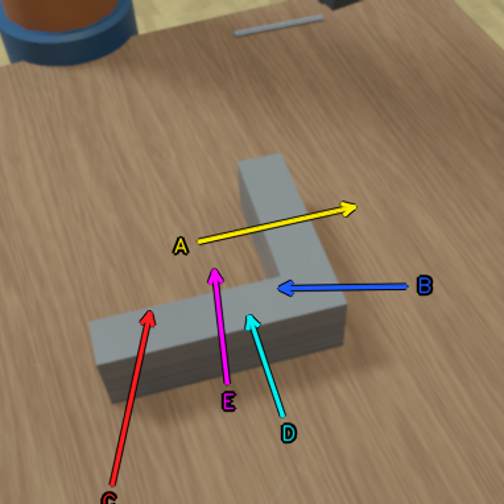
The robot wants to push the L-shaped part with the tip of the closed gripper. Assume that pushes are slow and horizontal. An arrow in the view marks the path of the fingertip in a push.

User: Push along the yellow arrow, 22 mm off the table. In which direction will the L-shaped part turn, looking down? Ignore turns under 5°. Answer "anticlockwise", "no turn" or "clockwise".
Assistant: clockwise

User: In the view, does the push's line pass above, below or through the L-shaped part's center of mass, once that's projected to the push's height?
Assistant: Above it

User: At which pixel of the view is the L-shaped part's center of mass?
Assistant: [248, 289]

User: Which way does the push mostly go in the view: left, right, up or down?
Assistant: right

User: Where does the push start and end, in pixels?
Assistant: From [199, 241] to [353, 207]
